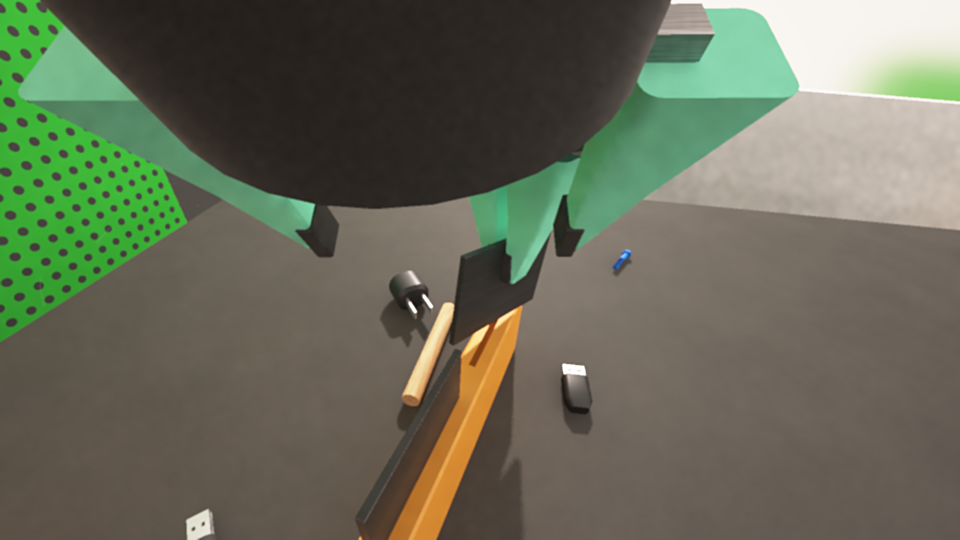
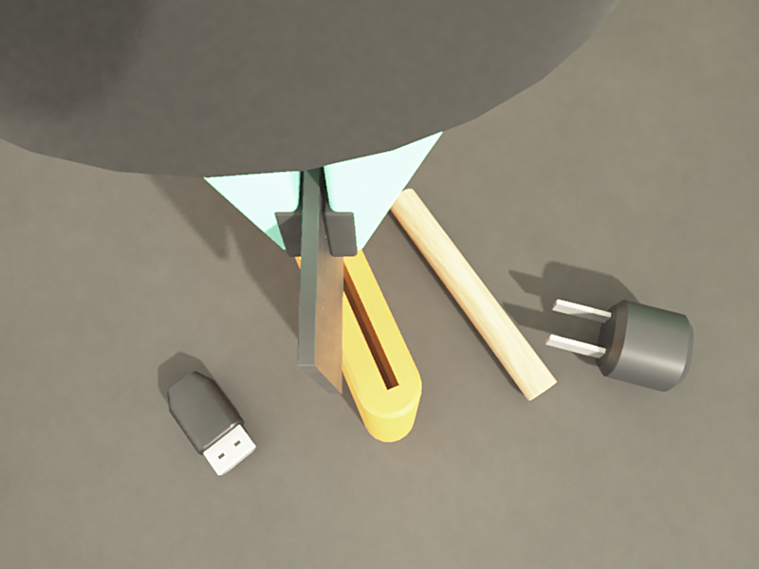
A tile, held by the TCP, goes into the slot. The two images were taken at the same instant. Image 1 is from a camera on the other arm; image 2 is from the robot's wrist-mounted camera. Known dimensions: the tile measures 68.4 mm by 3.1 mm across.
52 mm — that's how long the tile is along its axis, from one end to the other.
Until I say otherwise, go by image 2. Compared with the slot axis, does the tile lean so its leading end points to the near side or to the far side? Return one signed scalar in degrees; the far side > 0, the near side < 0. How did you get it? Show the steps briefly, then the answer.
Leading end at [337, 266]
50 mm back along its center line: [312, 189]
If it were straight, that would be at [317, 166]
The difference has a component of 21.0 px to the near side
At about 4.47 px/mm, that's 21.0 / 4.47 = 4.7 mm
Its upper end leans asin(4.7 / 50) = 5° that way, so its leading end points to the far side
Answer: 5
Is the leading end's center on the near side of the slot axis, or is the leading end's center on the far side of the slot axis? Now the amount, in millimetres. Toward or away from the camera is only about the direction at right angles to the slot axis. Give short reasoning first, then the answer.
Image 2: leading end at [337, 266], slot at [343, 275]
Image 1: leading end at [495, 318], slot at [493, 322]
Let g be the gap along the axis, d the offset away from image 2's camera, and s the offset to the right in image 2
s ≈ -1.0 mm
In image 2 it looks 2.5 mm out along the axis: 0.38 g + 0.92 d + 0.01 s = 2.5
In image 1 it looks 2.4 mm out along the axis: 0.73 g - 0.61 d + 0.3 s = 2.4
Solving: g = 4.4 mm, d = 0.9 mm
Answer: far side, 0.9 mm
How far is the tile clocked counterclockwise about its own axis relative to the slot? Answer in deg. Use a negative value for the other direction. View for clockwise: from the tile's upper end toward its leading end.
-23
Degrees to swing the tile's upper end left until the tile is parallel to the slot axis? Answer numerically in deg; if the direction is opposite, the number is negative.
-2
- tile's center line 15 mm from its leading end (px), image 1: [499, 297]
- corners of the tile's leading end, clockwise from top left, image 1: [448, 343], [528, 296], [532, 299], [453, 346]
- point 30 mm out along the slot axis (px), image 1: [498, 281]
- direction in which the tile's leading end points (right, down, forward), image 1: [-0.14, 0.83, 0.53]
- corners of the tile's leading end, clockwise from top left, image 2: [334, 153], [345, 152], [341, 394], [329, 394]
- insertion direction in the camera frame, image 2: [0.01, 0.36, 0.93]
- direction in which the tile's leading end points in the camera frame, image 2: [0.03, 0.27, 0.96]
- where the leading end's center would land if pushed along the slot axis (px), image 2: [339, 273]
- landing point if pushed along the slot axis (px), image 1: [494, 324]
